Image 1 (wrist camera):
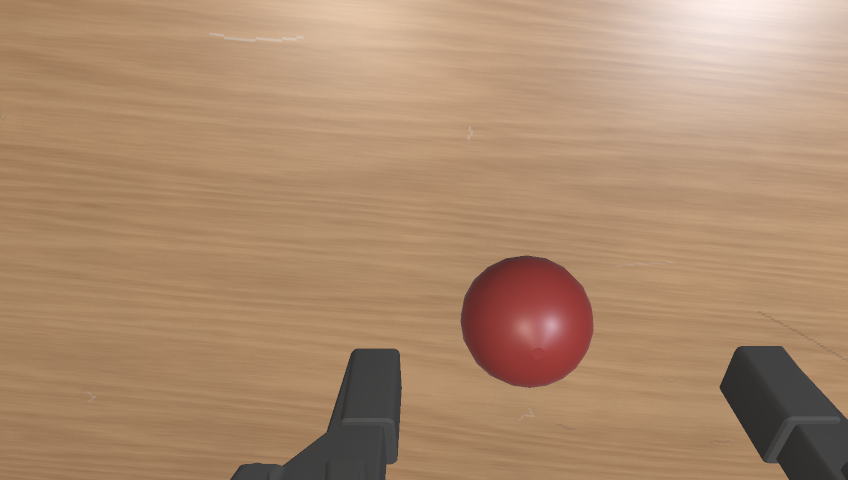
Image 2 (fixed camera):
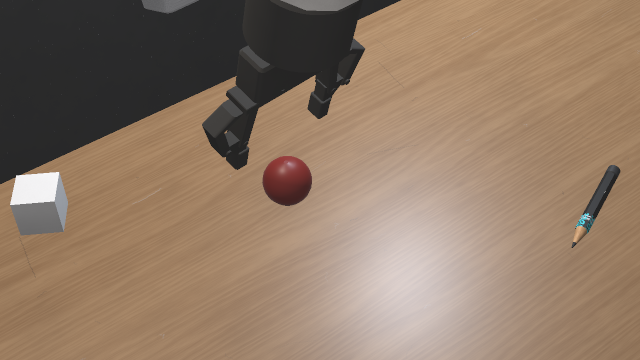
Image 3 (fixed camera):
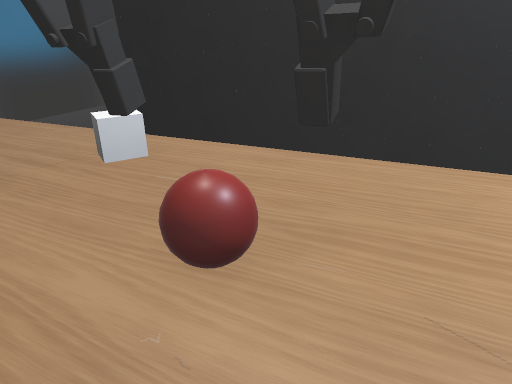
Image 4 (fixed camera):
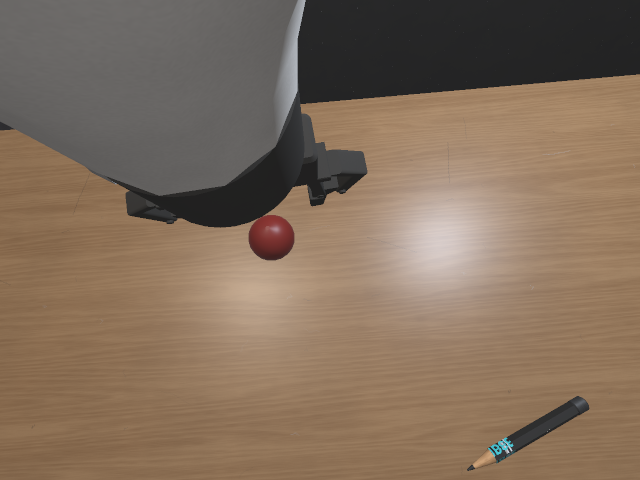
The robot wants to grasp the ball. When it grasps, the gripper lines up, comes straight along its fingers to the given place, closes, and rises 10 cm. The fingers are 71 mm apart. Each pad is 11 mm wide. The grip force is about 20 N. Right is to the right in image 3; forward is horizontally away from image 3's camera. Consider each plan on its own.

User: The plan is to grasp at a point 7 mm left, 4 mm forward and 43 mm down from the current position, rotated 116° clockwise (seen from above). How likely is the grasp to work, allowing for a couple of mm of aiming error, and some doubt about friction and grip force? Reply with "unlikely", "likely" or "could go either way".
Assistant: could go either way

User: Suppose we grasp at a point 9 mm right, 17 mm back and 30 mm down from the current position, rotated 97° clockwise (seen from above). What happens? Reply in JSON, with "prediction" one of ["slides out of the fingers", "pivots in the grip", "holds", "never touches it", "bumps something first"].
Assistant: {"prediction": "slides out of the fingers"}

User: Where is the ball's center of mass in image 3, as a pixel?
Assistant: (209, 218)

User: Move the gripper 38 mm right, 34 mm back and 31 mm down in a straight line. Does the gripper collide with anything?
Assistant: Yes.

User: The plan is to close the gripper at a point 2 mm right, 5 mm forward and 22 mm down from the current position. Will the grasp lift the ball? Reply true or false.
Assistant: false

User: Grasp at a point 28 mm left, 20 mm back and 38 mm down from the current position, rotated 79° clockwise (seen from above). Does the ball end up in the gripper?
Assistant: No.

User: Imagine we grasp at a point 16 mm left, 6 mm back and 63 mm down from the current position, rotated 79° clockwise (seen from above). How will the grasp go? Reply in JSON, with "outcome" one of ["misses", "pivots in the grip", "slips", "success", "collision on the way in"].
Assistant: {"outcome": "collision on the way in"}

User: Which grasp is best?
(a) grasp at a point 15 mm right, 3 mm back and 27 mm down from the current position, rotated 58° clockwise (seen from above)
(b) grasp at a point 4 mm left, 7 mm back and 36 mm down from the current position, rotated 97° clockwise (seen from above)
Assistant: (b)
